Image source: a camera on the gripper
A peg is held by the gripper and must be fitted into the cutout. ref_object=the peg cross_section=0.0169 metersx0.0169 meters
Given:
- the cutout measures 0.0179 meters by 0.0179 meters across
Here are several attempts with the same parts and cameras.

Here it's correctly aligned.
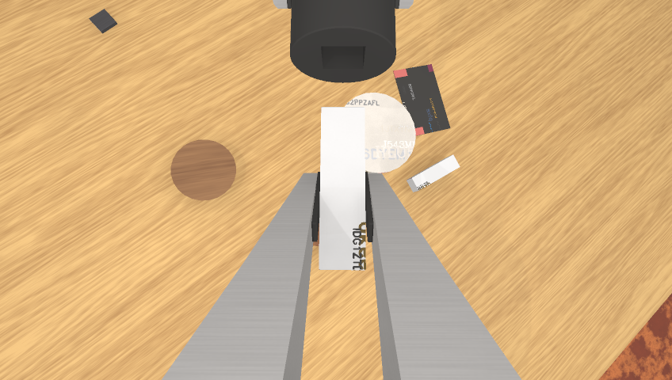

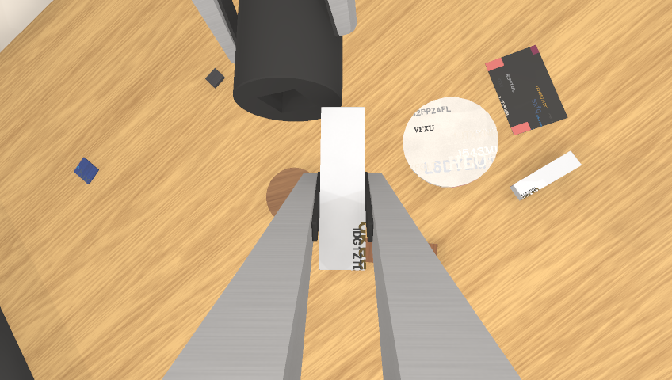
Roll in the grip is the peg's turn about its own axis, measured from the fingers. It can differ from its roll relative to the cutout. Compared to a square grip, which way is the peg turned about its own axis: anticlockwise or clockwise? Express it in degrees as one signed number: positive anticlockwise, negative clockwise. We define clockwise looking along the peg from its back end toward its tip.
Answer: 0
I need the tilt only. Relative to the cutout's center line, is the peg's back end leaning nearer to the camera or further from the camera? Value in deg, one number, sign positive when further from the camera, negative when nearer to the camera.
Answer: 0
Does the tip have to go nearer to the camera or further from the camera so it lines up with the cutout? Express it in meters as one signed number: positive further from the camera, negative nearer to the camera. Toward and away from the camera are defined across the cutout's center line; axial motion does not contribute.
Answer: 0.0018
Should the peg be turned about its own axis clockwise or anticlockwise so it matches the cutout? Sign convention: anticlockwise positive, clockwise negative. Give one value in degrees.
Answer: 25
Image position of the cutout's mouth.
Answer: [287, 101]

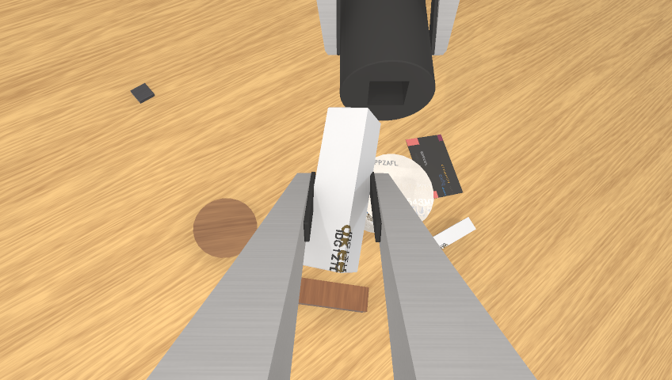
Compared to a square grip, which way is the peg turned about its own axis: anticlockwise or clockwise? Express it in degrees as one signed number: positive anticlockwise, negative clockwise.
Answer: 22
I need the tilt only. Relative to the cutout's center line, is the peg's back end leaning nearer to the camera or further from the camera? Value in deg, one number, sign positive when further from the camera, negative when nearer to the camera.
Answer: 15
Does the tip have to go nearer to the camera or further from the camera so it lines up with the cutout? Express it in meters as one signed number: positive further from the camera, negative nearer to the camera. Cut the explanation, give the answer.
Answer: 0.0176
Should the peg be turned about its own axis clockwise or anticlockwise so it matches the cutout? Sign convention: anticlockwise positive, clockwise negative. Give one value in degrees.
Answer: -21
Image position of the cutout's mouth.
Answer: [387, 93]

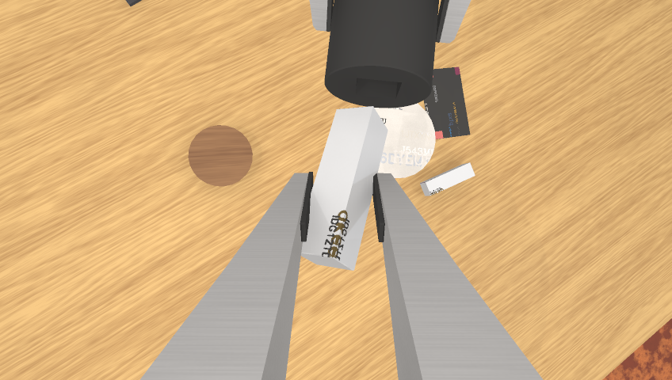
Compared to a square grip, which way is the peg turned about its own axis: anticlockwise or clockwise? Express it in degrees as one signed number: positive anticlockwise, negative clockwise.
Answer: 27
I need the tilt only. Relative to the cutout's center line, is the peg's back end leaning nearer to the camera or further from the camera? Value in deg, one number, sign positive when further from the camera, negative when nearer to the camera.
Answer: -15
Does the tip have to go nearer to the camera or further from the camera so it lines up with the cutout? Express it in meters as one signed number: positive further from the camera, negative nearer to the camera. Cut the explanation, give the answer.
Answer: -0.0032
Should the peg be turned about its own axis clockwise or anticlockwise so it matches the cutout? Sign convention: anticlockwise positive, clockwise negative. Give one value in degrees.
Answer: -30
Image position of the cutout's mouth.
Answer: [377, 89]
